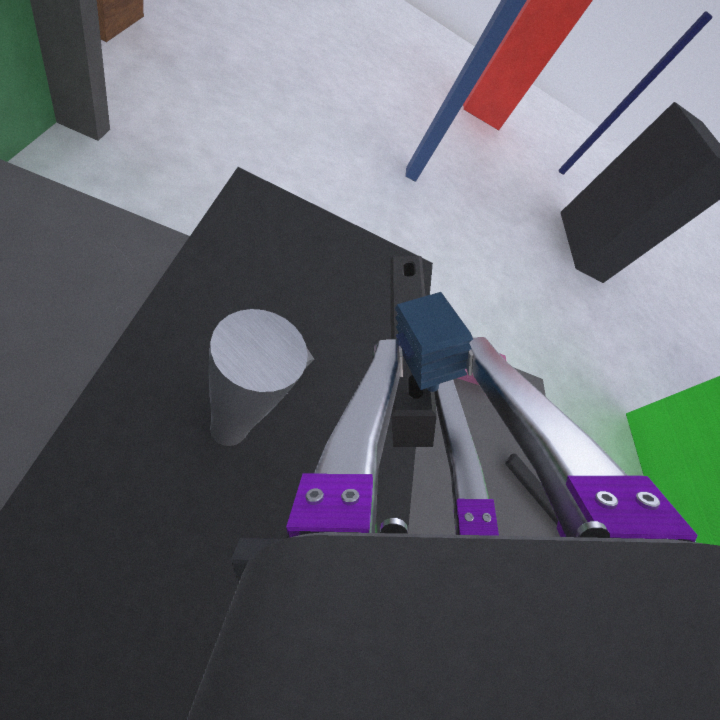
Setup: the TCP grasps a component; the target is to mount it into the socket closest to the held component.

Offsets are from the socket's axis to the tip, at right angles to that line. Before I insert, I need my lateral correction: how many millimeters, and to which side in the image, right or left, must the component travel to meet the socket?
7 mm, left
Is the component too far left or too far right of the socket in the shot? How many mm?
Right, 7 mm
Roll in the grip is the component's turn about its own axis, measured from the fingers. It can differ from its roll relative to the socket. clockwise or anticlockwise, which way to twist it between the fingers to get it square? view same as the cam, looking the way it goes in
clockwise
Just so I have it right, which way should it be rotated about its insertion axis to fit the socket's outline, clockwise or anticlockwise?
Clockwise
